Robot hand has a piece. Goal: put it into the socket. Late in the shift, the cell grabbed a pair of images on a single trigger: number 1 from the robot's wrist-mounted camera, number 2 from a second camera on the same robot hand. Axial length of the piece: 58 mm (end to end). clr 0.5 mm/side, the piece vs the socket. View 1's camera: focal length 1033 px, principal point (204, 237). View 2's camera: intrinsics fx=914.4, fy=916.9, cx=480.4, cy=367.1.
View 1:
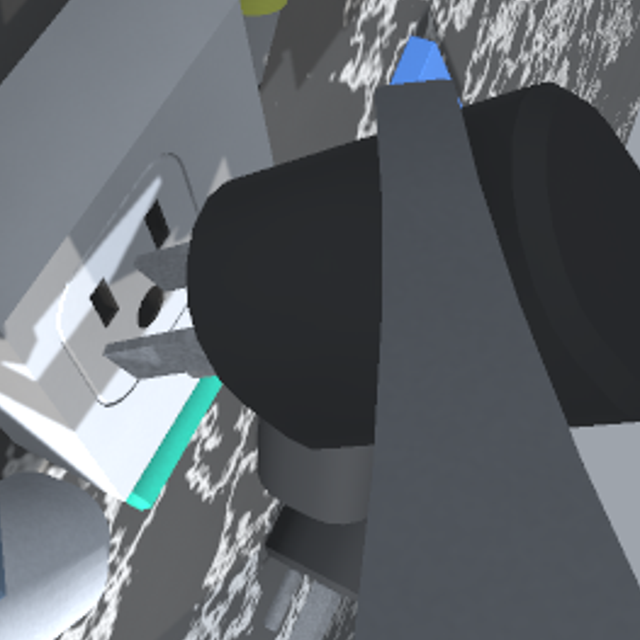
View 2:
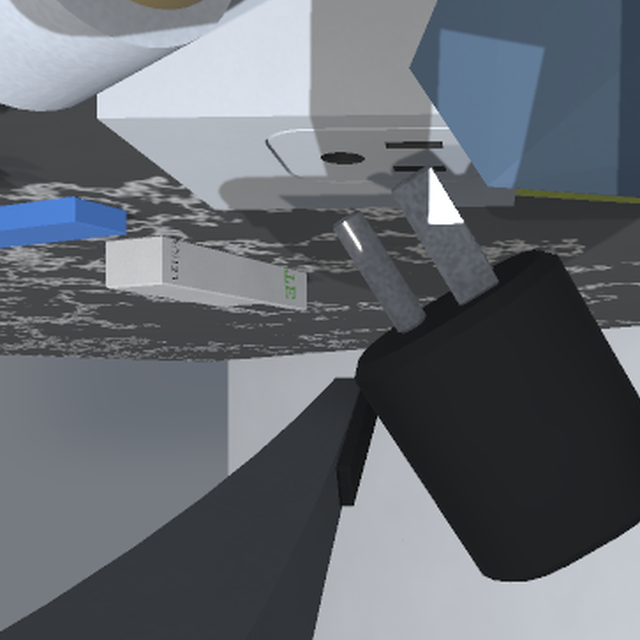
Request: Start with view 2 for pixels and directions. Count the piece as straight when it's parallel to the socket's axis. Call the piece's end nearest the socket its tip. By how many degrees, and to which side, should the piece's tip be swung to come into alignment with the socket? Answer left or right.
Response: 32 degrees, right
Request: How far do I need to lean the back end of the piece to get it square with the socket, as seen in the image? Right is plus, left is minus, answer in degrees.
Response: -32°
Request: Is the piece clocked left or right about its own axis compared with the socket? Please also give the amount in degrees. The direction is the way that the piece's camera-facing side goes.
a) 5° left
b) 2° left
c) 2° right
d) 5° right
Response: b
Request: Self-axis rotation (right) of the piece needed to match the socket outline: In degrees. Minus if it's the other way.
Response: 2
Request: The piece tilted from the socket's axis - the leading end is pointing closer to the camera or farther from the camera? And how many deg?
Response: closer, 15°
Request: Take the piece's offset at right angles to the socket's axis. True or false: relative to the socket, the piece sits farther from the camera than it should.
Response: False
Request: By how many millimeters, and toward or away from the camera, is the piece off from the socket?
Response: 5.6 mm toward the camera.
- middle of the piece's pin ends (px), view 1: (162, 338)
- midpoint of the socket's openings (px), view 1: (140, 284)
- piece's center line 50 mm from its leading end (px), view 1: (538, 264)
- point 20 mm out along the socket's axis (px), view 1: (274, 341)
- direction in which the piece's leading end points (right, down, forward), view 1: [-0.74, 0.20, 0.64]
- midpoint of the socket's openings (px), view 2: (382, 157)
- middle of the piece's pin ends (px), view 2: (380, 195)
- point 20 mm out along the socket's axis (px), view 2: (383, 292)
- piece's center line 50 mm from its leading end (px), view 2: (554, 478)
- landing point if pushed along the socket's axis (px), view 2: (379, 146)
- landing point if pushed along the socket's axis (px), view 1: (117, 318)
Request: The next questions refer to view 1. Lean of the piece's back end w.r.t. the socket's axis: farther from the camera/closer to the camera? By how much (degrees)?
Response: closer, 25°
